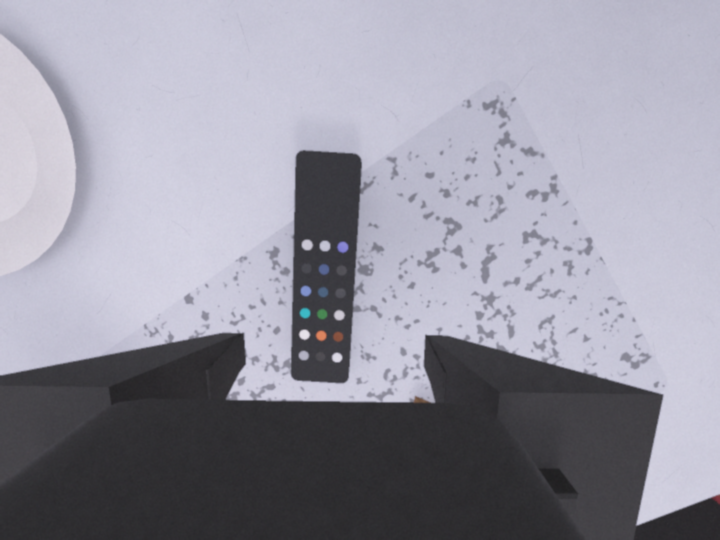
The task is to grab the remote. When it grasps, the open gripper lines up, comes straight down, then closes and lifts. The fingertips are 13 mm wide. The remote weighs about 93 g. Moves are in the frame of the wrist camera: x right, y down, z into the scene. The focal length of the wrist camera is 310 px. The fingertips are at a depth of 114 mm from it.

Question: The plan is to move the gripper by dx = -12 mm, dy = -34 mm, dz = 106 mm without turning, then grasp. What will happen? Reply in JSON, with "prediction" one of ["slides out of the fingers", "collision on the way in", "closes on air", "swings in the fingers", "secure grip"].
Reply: {"prediction": "secure grip"}
